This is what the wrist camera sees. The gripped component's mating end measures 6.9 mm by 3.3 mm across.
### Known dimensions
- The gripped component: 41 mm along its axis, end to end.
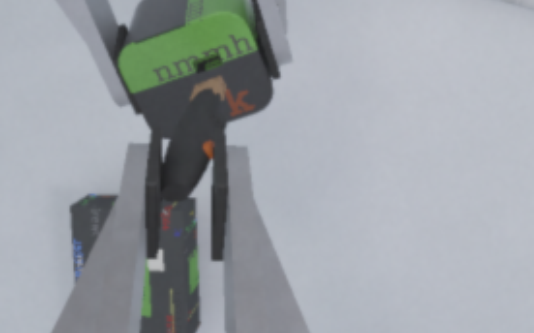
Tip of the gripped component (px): (211, 85)
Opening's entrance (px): (207, 63)
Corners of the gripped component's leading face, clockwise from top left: (195, 84), (220, 75), (227, 86), (201, 95)
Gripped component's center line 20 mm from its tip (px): (196, 131)
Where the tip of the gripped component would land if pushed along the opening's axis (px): (212, 66)
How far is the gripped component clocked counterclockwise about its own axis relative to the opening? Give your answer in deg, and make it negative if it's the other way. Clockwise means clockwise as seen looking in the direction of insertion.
5
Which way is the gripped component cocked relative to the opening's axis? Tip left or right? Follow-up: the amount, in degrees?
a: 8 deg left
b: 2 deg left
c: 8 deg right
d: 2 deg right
c
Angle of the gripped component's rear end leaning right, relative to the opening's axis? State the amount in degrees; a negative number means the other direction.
-8
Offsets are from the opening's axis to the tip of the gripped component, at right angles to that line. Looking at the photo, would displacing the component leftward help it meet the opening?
Yes
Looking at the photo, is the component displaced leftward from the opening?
No
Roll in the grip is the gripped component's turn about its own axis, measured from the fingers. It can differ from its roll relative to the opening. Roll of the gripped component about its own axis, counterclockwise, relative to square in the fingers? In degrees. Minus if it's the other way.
30
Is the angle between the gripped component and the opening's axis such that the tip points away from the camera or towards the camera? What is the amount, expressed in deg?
4 deg towards
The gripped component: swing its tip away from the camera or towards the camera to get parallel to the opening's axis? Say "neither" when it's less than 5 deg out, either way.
neither
